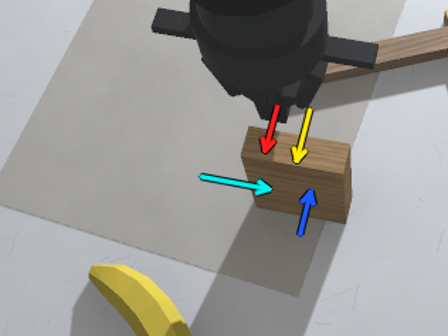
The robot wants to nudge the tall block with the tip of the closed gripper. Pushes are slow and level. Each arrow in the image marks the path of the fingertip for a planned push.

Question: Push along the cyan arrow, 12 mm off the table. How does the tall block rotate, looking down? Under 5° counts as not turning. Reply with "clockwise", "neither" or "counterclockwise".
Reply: neither

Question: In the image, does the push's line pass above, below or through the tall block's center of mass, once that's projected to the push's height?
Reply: Through it

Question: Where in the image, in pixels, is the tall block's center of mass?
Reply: (300, 177)

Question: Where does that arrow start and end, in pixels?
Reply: From (201, 176) to (269, 189)
